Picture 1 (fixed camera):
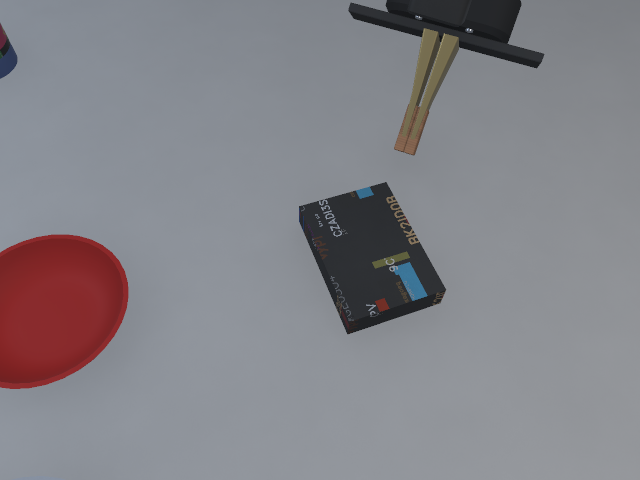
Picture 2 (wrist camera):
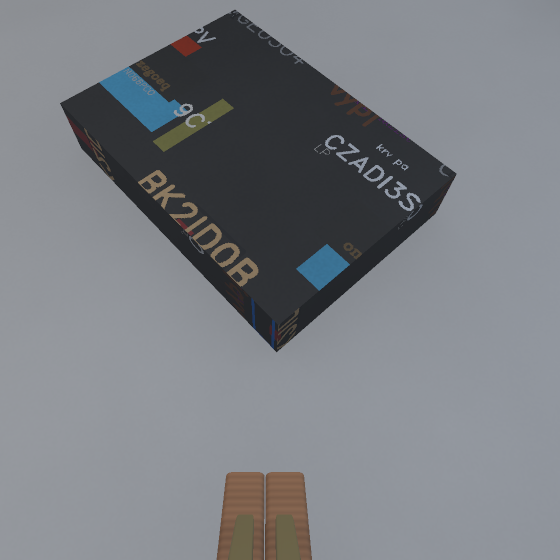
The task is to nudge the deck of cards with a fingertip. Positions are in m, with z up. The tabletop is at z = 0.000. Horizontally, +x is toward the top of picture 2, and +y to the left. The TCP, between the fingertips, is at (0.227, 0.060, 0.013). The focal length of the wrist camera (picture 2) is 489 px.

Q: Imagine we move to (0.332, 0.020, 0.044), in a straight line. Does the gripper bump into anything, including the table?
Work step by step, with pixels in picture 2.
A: Path of the gripper's tip: (264, 503) to (444, 3)
Height above the table: 0.013 m to 0.044 m
Nothing is in the way.
Answer: No.

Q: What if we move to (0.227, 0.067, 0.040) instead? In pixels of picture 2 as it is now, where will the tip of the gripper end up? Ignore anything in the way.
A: (220, 491)

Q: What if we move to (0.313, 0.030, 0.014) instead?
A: (382, 155)

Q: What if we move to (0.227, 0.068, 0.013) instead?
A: (223, 501)

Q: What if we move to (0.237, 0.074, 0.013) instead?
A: (198, 448)
